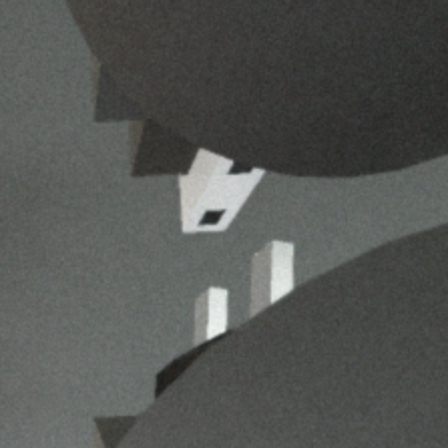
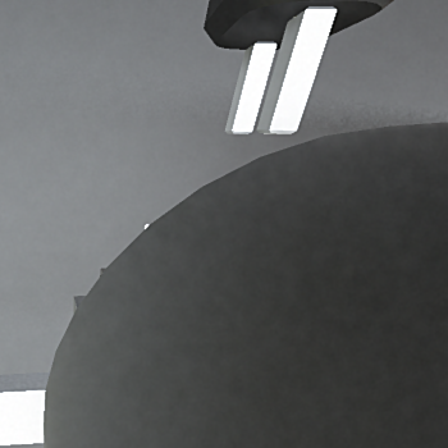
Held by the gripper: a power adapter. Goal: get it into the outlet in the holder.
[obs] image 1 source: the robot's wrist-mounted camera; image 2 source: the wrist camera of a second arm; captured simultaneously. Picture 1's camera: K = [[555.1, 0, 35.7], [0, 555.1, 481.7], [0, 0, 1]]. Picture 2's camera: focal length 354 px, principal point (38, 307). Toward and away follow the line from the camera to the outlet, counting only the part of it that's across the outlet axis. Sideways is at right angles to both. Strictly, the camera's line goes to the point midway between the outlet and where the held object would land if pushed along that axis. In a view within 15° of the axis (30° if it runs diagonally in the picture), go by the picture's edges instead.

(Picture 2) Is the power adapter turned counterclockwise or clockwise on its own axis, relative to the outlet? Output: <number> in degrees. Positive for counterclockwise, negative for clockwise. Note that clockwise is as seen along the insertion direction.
-11

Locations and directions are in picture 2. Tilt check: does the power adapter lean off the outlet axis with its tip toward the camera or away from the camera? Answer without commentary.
toward

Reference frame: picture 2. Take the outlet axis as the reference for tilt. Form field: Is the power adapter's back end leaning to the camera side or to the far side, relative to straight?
The back end leans 2° to the far side.

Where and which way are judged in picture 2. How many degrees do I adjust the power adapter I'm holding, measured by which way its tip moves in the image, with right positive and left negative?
5°

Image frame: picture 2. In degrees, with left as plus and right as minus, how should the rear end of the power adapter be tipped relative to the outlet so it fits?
+5°

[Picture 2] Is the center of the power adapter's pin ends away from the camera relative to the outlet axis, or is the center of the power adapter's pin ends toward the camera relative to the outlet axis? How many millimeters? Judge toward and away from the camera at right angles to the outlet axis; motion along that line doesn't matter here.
toward, 12.8 mm
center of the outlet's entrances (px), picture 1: (226, 192)
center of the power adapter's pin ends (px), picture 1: (238, 272)
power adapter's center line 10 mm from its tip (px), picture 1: (236, 321)
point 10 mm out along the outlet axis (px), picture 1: (229, 234)
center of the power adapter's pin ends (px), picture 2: (253, 133)
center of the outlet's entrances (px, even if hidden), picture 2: (182, 239)
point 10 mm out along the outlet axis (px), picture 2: (187, 201)
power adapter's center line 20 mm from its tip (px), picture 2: (289, 5)
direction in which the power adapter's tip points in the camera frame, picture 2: [-0.05, 0.89, 0.45]
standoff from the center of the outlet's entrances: 25.8 mm
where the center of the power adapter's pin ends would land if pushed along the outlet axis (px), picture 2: (228, 258)
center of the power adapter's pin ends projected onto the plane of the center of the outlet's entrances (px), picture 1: (230, 148)
